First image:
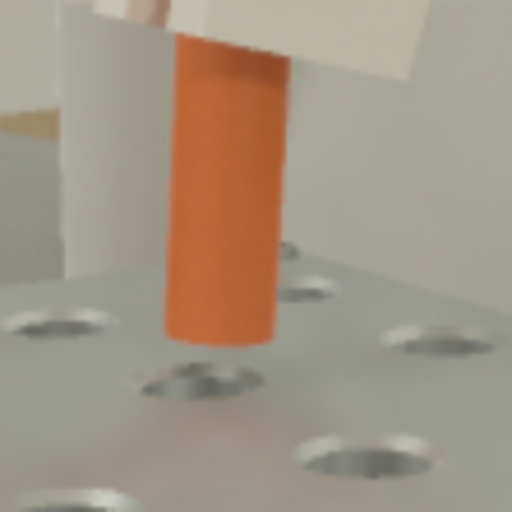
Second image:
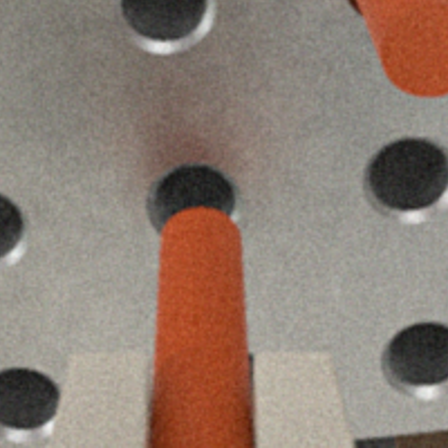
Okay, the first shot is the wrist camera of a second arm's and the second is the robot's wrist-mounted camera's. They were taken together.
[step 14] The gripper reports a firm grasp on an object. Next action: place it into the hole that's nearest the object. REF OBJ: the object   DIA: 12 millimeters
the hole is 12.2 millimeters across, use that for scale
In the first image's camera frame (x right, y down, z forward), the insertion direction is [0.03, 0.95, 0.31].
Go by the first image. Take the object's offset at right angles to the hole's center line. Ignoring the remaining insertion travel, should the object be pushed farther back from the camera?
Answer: No.

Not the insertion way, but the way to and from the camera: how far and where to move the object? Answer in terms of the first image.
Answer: 2 mm closer to the camera

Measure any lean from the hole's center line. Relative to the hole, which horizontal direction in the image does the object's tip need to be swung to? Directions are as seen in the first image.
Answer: Right

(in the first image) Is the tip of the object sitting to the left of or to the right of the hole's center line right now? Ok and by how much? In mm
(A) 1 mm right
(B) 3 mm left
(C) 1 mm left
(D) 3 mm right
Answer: D

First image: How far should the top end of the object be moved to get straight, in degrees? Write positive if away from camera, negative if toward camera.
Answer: -1.6°

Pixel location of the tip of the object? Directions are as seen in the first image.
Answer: (218, 334)

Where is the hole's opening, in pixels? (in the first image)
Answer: (195, 381)

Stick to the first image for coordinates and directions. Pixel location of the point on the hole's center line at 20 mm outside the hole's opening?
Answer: (193, 193)

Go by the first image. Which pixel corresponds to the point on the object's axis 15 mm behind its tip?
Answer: (225, 193)

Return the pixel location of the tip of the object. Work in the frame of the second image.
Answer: (201, 241)

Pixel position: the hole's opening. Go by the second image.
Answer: (194, 205)

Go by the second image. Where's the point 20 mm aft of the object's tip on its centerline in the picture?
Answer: (201, 343)

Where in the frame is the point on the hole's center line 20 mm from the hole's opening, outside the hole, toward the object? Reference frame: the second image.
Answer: (193, 291)

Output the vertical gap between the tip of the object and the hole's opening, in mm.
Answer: 5

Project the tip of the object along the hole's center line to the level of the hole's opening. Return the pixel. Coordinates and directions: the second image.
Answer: (201, 223)

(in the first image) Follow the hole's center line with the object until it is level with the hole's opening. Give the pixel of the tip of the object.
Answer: (219, 375)

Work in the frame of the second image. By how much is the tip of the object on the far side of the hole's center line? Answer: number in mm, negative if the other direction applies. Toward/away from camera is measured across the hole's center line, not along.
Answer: 3

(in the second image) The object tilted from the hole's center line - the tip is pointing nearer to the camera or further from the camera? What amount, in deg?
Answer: 3.8 degrees nearer

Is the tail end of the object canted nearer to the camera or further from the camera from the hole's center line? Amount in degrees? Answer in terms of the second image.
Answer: 3.8 degrees further
